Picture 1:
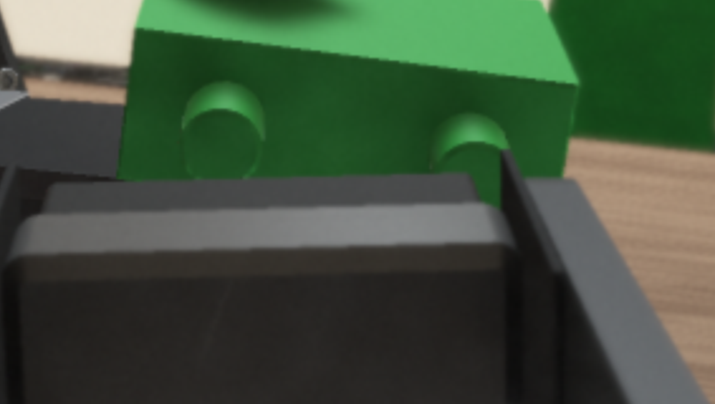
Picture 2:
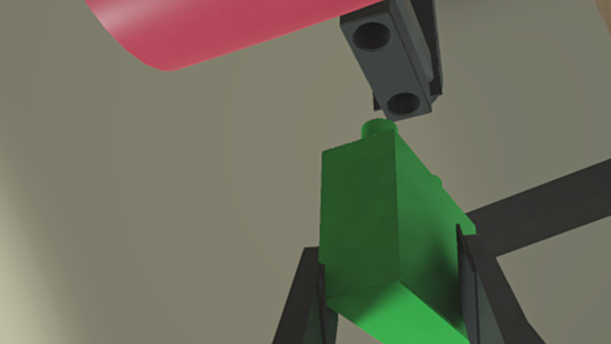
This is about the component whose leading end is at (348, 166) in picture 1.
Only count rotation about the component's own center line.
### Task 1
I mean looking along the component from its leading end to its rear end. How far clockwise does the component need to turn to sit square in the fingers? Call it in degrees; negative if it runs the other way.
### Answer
-24
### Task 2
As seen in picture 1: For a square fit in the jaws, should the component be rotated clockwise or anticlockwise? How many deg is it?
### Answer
anticlockwise, 24°
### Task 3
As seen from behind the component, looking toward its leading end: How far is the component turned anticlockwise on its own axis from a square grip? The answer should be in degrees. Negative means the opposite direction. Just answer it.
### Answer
24
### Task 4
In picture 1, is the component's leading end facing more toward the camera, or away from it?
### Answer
toward
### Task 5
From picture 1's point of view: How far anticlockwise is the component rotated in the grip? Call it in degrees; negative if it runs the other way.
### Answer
-24
